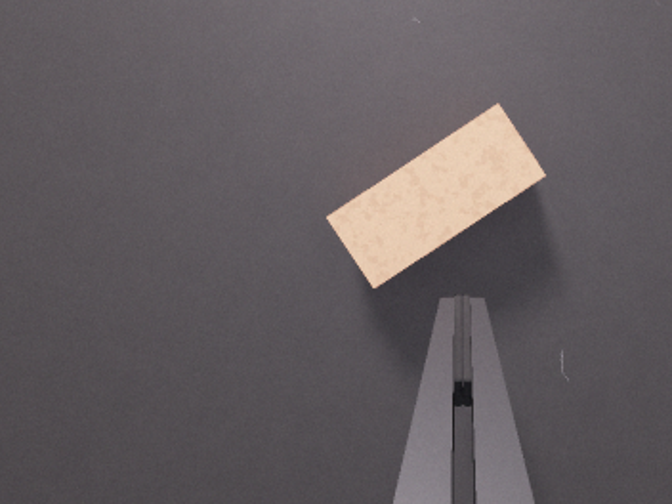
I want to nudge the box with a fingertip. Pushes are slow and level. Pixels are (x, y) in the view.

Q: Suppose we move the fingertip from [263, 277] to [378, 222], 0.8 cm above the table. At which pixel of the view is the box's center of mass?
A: [437, 194]

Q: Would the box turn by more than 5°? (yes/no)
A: no
